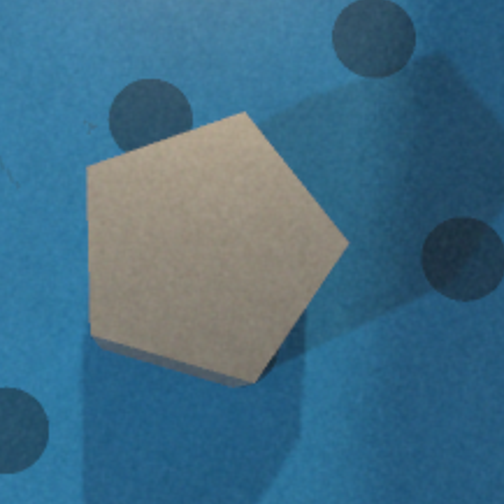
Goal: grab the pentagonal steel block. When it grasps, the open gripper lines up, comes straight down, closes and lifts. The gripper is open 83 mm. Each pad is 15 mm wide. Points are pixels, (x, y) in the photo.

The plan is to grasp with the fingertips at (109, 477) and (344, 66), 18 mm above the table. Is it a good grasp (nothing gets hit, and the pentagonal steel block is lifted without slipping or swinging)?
Yes.
